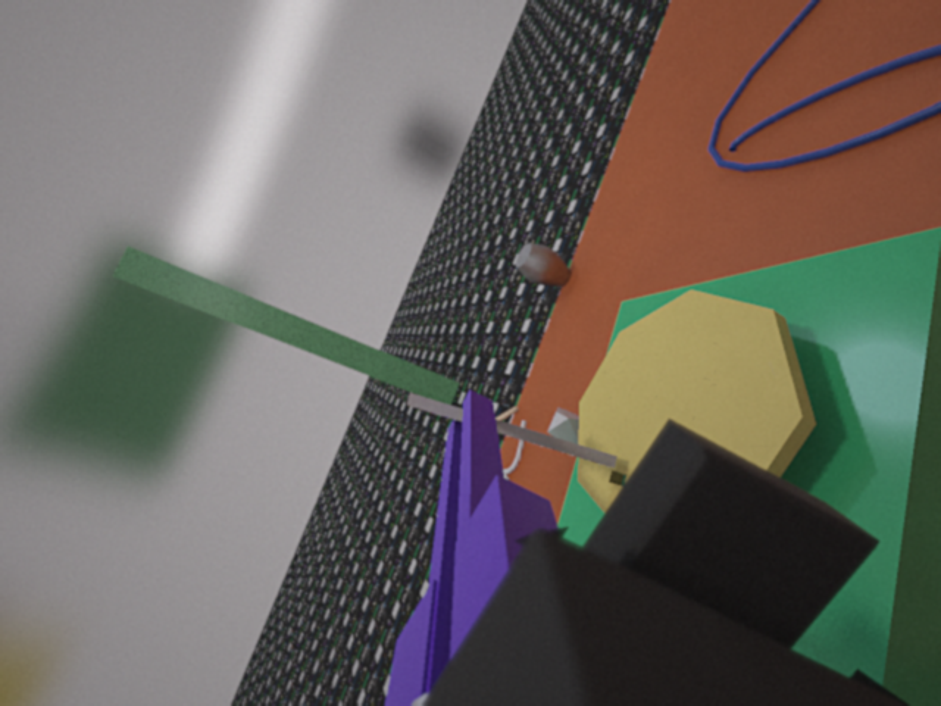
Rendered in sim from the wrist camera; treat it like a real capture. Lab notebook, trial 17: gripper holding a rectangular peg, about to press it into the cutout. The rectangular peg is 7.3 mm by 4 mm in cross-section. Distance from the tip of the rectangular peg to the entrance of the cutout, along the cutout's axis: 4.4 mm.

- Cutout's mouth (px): (617, 478)
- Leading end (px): (611, 461)
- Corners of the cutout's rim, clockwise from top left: (611, 470), (627, 474), (623, 486), (608, 482)
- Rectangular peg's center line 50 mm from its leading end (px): (473, 419)
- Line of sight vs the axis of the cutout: 48°
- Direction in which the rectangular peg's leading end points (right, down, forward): [0.96, 0.29, 0.00]
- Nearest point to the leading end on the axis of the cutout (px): (608, 474)
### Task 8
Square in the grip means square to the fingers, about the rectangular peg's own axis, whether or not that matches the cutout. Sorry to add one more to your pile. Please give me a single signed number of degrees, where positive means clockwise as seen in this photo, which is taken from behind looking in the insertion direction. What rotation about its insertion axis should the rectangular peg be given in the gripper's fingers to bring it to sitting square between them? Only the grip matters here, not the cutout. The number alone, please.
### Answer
22
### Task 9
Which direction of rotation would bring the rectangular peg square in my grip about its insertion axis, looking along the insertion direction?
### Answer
Clockwise
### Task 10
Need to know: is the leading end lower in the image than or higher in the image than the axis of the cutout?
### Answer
Higher
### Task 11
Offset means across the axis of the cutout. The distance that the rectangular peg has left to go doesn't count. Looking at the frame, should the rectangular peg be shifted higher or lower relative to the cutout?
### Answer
Lower
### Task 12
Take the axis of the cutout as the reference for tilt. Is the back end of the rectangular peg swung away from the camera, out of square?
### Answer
Yes
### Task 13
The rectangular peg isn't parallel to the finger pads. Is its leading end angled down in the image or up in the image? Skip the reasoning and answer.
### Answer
Up
